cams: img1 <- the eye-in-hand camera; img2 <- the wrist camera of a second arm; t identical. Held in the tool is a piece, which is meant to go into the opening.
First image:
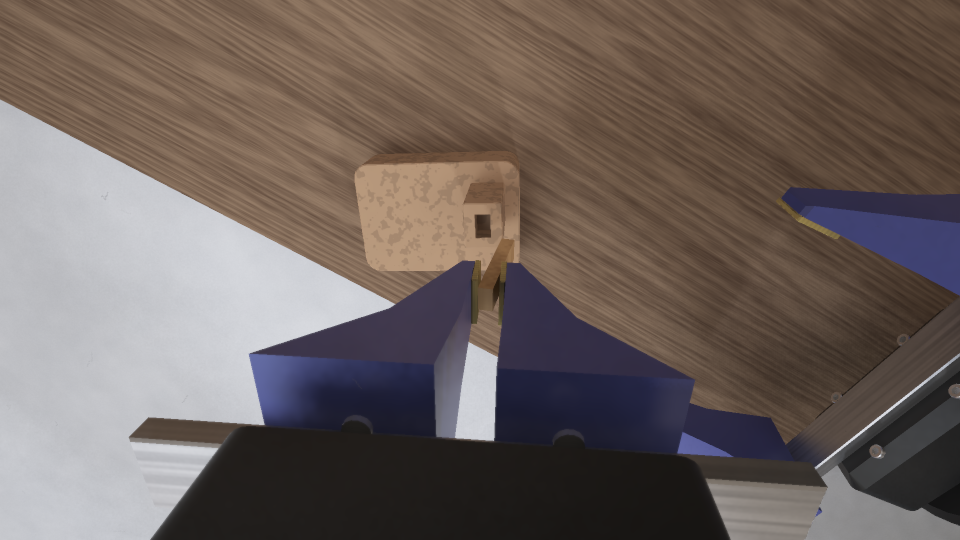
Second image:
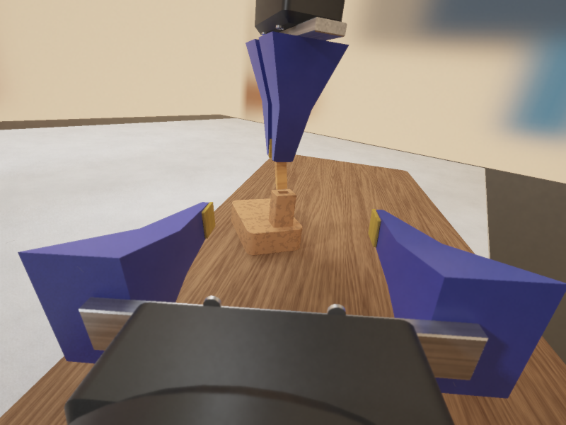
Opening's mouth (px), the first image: [482, 226]
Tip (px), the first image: [507, 249]
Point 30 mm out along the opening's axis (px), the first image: [475, 258]
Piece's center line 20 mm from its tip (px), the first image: [495, 276]
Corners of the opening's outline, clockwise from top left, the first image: [474, 214], [490, 214], [491, 237], [475, 237]
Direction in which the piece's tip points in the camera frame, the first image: [0.25, -0.49, 0.84]
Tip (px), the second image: [281, 188]
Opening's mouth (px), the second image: [283, 192]
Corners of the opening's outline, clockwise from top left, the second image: [277, 191], [287, 190], [290, 193], [280, 193]
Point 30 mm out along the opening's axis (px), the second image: [287, 157]
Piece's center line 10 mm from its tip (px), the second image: [281, 176]
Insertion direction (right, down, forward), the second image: [-0.10, 0.91, 0.40]
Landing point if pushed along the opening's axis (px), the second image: [280, 196]
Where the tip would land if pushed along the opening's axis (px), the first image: [508, 241]
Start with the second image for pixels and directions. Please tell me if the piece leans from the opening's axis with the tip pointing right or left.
Right
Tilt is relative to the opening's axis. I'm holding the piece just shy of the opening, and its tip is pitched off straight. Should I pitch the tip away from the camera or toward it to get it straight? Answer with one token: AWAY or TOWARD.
AWAY
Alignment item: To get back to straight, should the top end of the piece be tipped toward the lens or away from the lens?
The top end should be tipped 7° toward the lens.
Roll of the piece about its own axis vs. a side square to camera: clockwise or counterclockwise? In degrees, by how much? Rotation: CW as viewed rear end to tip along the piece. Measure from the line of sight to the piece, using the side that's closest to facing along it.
Hard to tell from this view: somewhere between 10° clockwise and 36° counterclockwise. I'd look again from closer, or from another side.
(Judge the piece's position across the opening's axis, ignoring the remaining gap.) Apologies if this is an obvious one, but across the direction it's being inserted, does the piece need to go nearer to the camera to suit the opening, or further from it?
further
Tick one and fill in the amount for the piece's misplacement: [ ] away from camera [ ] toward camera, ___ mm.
Toward camera, 11.1 mm
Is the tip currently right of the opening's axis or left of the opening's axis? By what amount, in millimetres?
2.1 mm left
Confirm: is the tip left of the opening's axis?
Yes
